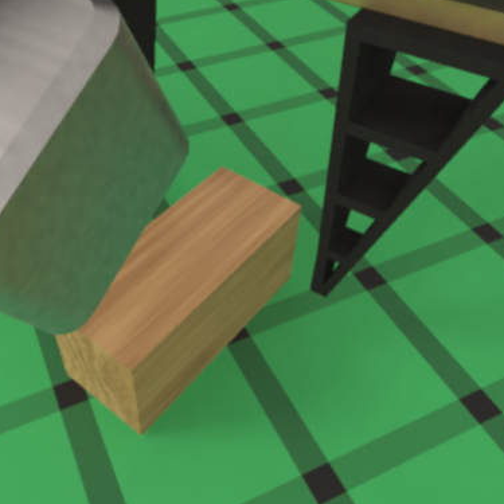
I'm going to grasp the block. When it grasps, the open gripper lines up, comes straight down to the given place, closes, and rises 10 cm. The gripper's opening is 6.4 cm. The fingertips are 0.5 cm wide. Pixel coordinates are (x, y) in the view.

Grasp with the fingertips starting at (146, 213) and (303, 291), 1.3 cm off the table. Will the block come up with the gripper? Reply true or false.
true
